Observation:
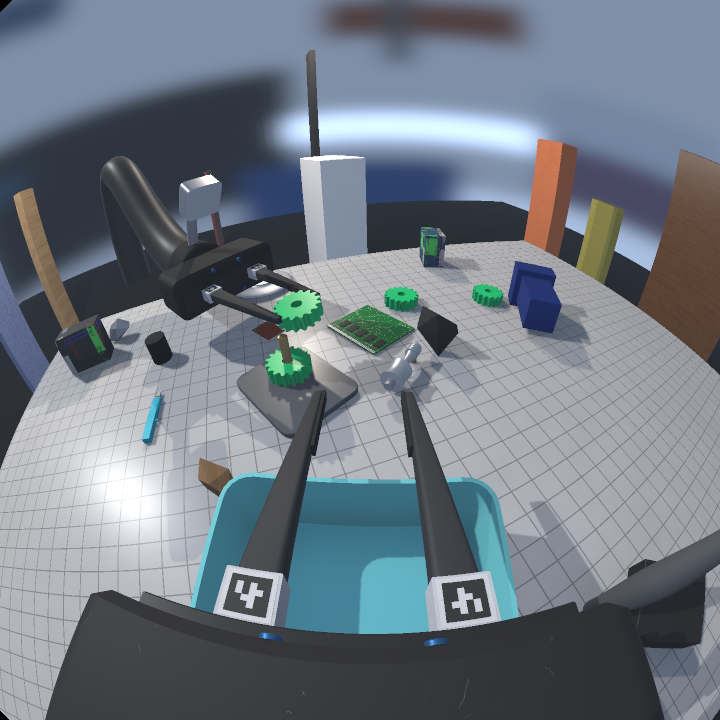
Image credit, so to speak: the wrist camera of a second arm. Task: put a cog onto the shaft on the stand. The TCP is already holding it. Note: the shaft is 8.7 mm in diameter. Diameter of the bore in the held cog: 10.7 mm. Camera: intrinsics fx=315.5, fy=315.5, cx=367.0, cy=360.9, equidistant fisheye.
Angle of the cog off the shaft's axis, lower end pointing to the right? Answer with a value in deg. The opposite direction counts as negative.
7
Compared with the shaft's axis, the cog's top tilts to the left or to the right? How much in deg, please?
7 degrees left
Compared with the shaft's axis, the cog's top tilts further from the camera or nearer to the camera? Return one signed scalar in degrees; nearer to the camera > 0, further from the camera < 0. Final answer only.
6
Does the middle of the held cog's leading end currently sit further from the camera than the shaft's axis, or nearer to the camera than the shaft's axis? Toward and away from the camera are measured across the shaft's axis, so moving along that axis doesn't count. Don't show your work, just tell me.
Further
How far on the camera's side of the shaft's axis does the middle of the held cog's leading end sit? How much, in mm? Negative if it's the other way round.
-13
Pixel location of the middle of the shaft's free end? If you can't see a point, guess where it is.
(282, 336)
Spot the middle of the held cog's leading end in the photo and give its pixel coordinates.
(300, 316)
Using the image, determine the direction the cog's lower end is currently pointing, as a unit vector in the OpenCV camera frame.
[0.10, 0.68, 0.73]
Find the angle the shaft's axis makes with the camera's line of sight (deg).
57
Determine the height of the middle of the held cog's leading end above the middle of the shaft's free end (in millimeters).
9
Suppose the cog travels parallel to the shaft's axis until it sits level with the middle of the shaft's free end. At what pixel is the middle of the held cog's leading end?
(301, 324)
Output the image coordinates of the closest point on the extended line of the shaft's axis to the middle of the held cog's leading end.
(280, 328)
